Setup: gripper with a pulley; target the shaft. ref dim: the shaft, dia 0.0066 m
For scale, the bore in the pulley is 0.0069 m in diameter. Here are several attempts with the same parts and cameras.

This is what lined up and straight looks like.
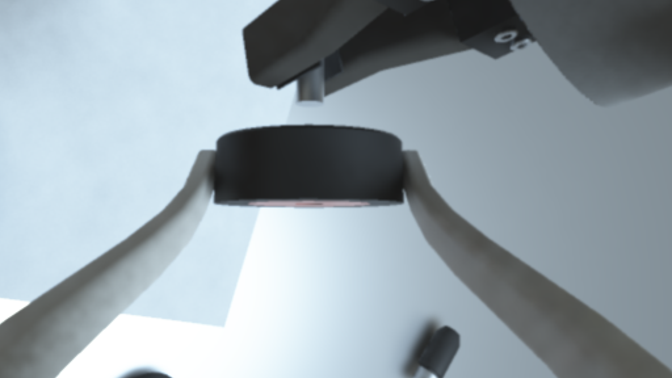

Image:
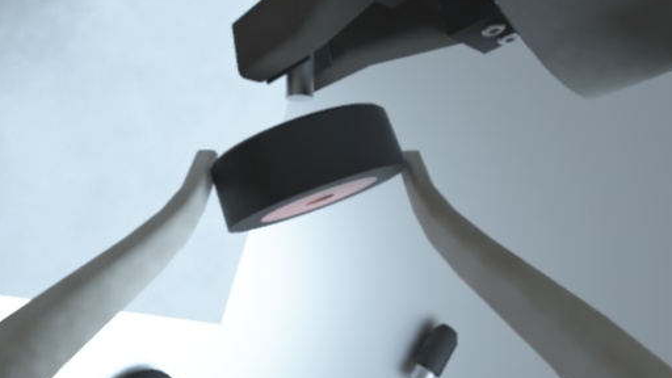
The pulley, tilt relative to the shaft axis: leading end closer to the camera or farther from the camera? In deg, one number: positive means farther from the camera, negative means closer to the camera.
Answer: 4.4
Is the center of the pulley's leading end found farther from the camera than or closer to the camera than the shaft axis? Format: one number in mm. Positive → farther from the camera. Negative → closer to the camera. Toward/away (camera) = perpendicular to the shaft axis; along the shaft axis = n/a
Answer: 0.1
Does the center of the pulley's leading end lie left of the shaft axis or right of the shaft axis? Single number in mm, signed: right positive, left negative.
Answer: 0.0
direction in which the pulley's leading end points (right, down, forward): [-0.34, -0.90, 0.28]

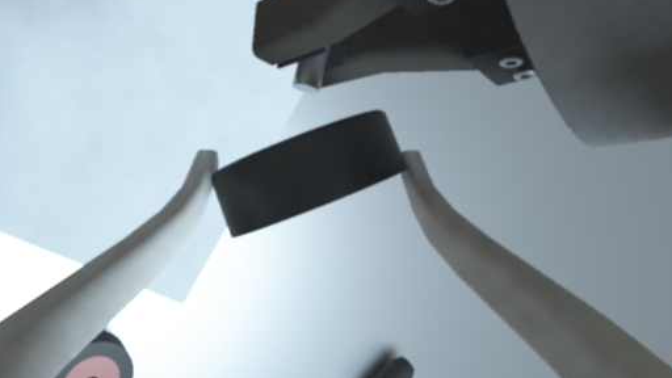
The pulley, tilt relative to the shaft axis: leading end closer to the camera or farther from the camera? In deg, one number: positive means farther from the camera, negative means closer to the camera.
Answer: -3.9
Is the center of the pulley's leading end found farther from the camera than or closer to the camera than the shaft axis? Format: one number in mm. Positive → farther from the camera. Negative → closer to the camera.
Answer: 0.4
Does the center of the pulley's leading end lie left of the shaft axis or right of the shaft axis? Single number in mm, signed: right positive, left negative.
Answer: 1.3
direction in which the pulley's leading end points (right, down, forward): [-0.36, -0.92, 0.14]

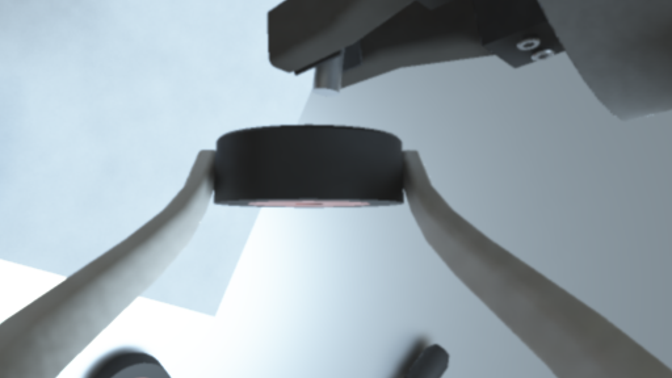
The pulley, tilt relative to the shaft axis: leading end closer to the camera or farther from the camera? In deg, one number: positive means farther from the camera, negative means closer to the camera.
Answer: -0.7
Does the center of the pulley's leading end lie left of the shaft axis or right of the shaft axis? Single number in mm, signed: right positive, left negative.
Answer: -2.4
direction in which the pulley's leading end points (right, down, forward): [0.00, -0.97, 0.24]

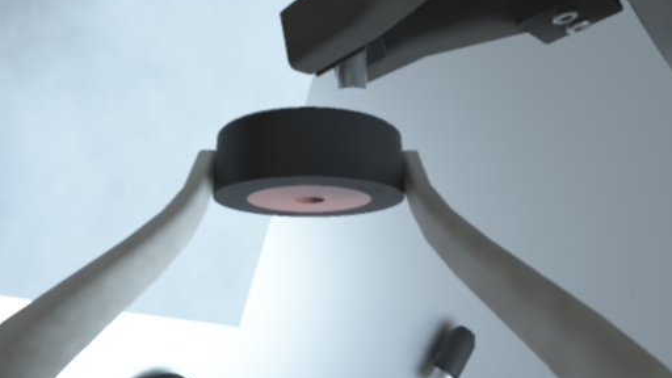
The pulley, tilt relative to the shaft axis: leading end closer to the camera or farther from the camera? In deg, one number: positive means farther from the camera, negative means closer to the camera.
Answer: 9.0
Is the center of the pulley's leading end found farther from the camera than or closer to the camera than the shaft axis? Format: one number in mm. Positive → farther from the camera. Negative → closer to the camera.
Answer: 7.9
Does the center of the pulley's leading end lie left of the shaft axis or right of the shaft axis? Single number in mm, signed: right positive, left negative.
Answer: -9.6
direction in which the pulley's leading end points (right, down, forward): [-0.01, -0.92, 0.39]

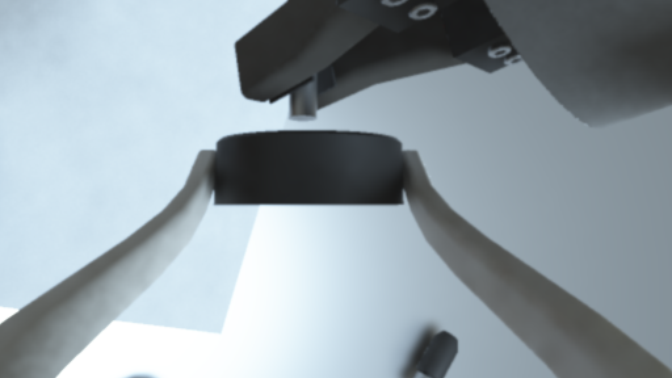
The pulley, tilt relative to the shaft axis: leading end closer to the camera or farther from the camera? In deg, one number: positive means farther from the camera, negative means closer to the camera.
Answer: -2.5
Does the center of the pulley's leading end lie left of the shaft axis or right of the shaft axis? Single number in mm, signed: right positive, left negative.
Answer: 1.6
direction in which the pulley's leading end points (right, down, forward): [0.00, -0.98, 0.20]
